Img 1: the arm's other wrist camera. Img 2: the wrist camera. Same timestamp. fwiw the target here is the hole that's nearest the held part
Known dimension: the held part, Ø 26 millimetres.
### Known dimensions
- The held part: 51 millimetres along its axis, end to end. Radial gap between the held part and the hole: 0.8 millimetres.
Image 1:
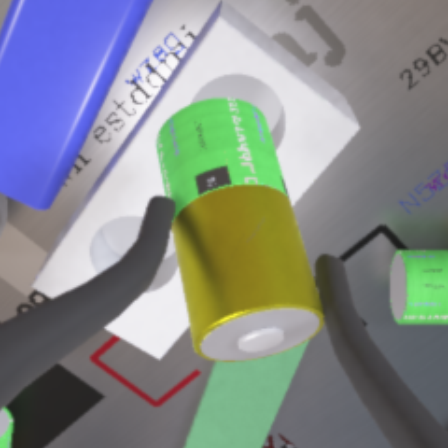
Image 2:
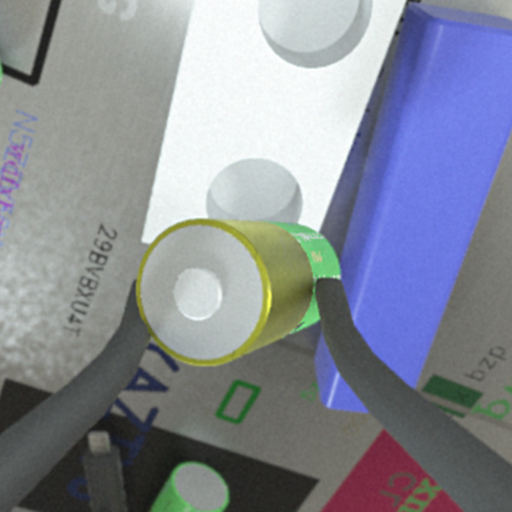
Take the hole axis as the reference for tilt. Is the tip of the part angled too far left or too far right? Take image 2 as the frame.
Too far right
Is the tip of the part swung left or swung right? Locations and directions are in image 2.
It's swung right.
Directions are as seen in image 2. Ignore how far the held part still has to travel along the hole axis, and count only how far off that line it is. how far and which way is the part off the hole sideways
7.1 mm right
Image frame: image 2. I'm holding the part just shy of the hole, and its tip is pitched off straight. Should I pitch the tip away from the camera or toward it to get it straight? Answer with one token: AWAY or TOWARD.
TOWARD
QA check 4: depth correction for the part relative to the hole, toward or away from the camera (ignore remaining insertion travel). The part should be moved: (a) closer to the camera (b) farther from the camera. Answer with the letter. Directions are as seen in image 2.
a
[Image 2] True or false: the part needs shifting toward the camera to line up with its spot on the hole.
True
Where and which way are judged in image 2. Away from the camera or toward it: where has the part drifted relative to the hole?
Away from it
